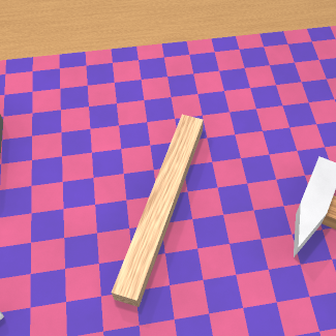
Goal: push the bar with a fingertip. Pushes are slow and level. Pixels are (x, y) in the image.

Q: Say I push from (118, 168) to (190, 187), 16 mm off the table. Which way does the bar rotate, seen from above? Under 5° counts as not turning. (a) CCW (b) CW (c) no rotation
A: b
